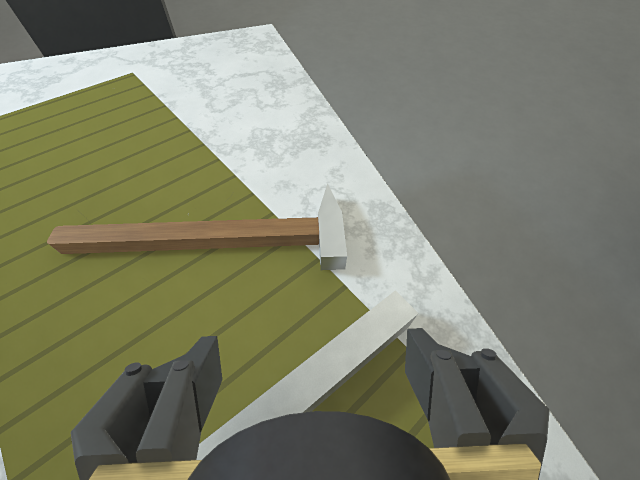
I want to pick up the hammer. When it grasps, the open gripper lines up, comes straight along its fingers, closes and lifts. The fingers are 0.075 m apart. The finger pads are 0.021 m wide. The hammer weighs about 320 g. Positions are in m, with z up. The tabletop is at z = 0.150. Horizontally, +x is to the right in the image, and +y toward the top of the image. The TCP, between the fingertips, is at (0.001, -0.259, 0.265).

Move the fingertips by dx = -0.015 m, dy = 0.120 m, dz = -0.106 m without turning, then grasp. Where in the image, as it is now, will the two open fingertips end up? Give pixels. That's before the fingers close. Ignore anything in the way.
(258, 250) and (340, 248)

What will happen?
A finger hits the hammer on the way in.

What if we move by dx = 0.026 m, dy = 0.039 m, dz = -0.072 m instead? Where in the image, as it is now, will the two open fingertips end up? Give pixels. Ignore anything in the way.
(298, 325) and (410, 321)

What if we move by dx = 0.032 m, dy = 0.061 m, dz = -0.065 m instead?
(308, 291) and (416, 287)

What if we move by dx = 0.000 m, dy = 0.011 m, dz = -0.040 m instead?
(243, 356) and (384, 350)

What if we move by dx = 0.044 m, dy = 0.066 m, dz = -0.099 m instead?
(324, 304) and (418, 300)

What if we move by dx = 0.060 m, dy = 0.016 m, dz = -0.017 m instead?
(361, 333) and (516, 328)
